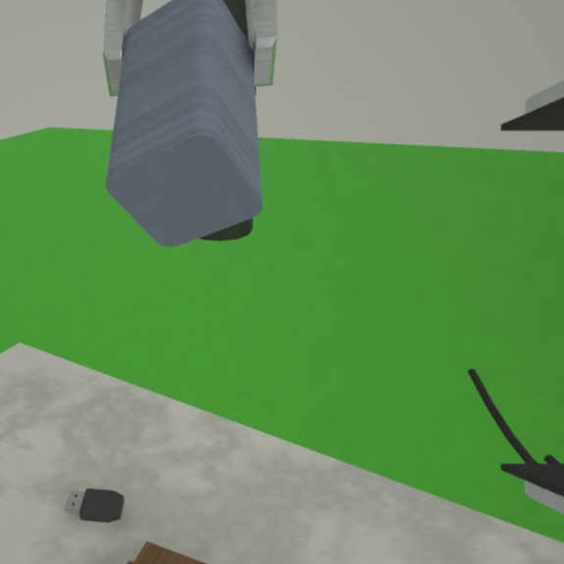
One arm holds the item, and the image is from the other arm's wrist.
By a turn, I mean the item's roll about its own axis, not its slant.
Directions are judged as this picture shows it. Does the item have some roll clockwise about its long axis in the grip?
No

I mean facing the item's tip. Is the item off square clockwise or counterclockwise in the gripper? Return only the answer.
Counterclockwise

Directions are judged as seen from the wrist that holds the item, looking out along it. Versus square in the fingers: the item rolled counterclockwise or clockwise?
Clockwise
